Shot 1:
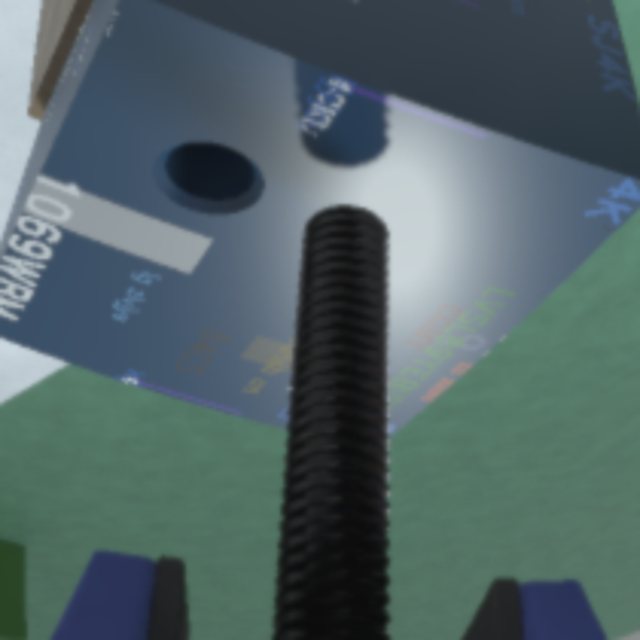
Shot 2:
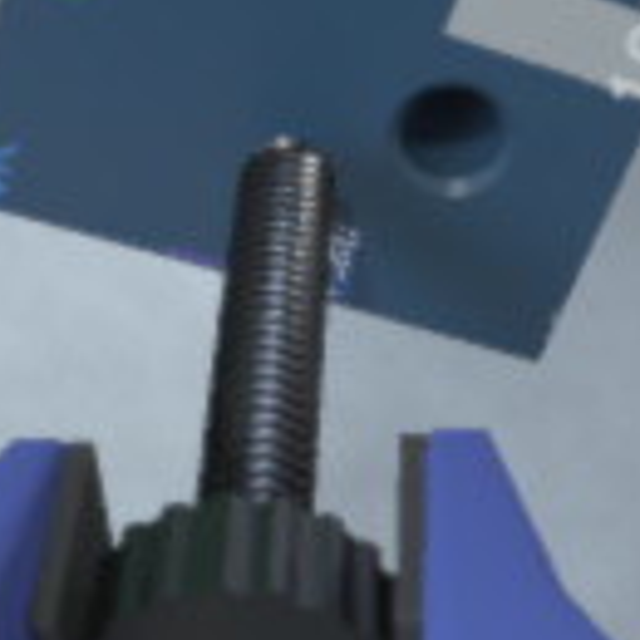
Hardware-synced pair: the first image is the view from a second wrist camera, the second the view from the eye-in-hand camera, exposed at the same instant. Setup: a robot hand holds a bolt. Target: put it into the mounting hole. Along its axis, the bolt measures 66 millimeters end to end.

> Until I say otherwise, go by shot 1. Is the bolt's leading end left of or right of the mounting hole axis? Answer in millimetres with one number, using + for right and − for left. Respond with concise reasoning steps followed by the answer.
Tip at (346, 232), mounting hole at (208, 179)
Gap along the axis ≈ 6.4 mm
Pushed straight in, it lands at (348, 190)
Its miss has a component of 140.2 px right
Scale that way ≈ 8.47 px/mm
Offset = 140.2 / 8.47 = 16.6 mm
Final answer: 16.6

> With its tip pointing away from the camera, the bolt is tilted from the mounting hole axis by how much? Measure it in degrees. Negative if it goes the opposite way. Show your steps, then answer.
Tip at (346, 232)
30 mm back along its center line: (337, 447)
If it were straight, that would be at (337, 463)
The difference has a component of 14.8 px towards the camera
At about 4.45 px/mm, that's 14.8 / 4.45 = 3.3 mm
Its tail end leans asin(3.3 / 30) = 6° that way, so its tip points away from the camera
Final answer: 6

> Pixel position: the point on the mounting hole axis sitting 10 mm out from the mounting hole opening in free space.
(197, 244)

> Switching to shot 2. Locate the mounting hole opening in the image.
(452, 139)

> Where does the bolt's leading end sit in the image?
(287, 177)

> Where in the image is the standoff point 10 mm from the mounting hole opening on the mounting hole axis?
(452, 183)

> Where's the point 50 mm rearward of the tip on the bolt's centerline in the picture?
(252, 535)

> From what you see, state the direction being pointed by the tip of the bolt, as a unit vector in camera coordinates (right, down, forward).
[-0.08, -0.72, 0.69]

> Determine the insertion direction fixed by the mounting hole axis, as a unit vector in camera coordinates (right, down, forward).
[-0.07, -0.64, 0.76]

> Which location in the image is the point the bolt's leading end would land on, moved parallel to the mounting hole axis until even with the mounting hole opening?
(292, 149)

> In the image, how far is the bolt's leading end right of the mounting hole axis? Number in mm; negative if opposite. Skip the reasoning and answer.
-16.4

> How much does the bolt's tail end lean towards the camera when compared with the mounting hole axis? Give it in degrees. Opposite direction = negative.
-6

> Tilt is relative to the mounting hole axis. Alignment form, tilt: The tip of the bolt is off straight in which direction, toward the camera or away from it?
The tip is off straight by 6° toward the camera.

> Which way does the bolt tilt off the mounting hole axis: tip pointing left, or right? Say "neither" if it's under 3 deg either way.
neither

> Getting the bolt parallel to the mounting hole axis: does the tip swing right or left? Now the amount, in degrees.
right, 1 deg
